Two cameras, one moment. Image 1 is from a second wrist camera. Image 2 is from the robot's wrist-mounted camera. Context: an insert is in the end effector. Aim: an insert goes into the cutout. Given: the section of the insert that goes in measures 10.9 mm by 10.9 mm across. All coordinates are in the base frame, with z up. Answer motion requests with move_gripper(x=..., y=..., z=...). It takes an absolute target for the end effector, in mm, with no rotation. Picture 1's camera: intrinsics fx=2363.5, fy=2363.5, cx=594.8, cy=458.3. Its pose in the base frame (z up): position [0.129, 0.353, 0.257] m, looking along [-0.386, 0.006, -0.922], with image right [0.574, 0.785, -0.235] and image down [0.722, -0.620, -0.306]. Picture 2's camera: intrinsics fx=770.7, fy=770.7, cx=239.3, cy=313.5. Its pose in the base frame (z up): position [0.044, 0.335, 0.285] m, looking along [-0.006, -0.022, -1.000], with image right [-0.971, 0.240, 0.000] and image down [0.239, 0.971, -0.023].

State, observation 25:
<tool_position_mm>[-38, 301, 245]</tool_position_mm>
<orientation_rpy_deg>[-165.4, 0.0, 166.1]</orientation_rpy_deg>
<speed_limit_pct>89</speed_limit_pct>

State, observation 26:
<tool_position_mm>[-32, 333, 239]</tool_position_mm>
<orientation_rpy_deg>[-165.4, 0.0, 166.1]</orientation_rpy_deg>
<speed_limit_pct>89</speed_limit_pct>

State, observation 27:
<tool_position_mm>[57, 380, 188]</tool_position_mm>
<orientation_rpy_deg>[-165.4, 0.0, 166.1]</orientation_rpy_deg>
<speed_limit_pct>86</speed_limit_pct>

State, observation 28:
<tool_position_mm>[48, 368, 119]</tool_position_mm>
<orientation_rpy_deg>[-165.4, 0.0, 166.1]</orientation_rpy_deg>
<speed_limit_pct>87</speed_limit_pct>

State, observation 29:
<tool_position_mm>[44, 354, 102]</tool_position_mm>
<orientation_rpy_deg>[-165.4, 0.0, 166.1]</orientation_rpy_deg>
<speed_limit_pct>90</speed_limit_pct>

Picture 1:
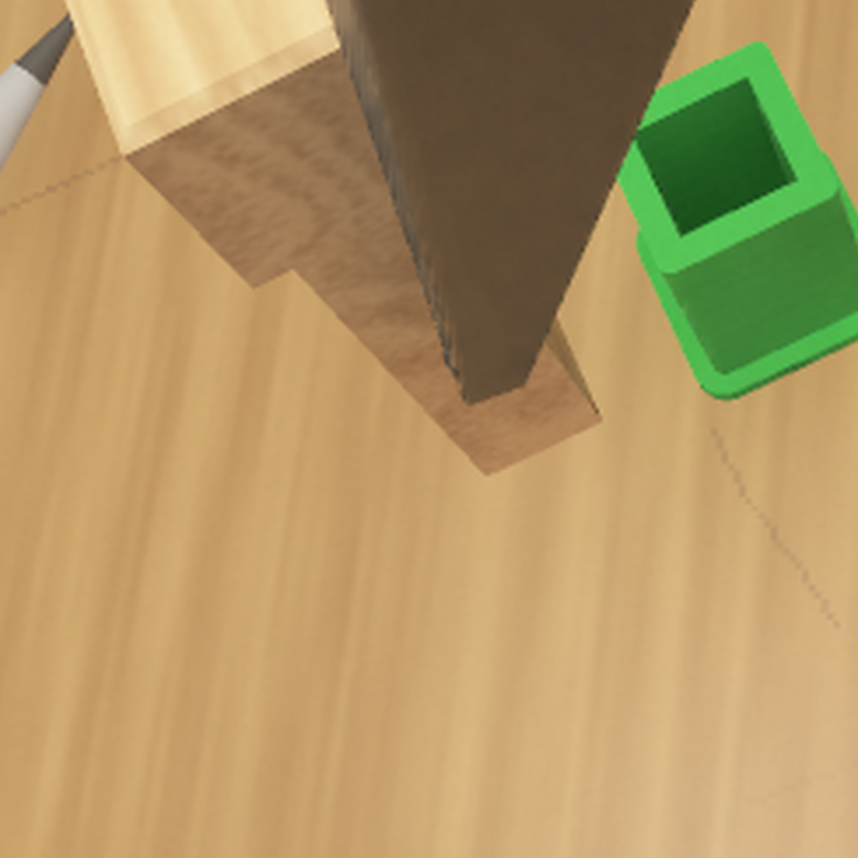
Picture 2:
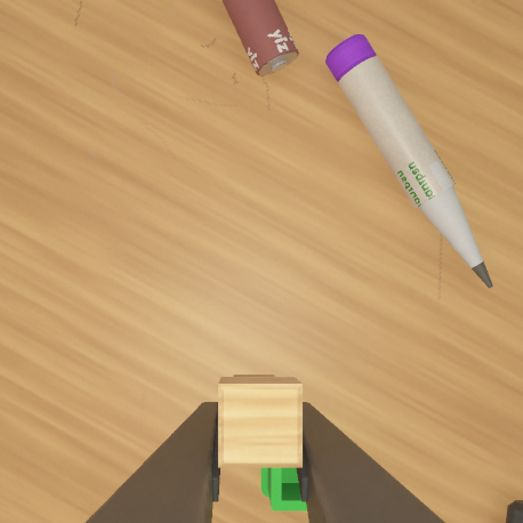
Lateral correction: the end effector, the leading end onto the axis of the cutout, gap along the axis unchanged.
move_gripper(x=37, y=380, z=102)
